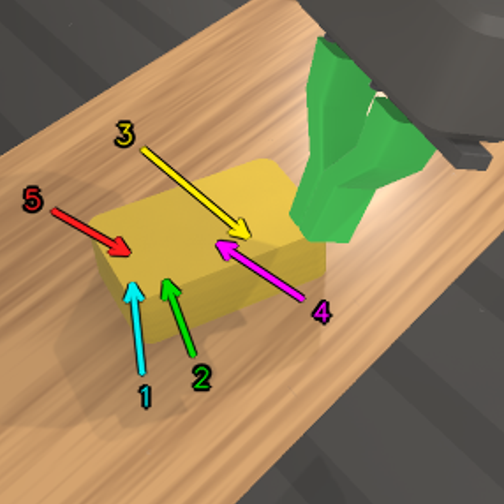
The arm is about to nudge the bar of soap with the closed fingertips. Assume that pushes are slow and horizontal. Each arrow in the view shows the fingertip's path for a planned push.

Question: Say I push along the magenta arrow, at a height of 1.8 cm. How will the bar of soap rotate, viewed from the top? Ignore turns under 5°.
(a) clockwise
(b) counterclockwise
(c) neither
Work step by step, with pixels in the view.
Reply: The push goes from [301, 298] to [219, 244].
In the view, it goes mostly left.
The center of mass is at [209, 246]. Projected to the push's height, it's at [207, 237].
The push's line passes through the center of mass.
Pushing left, through the center of mass, slides it with almost no turn.
Answer: c
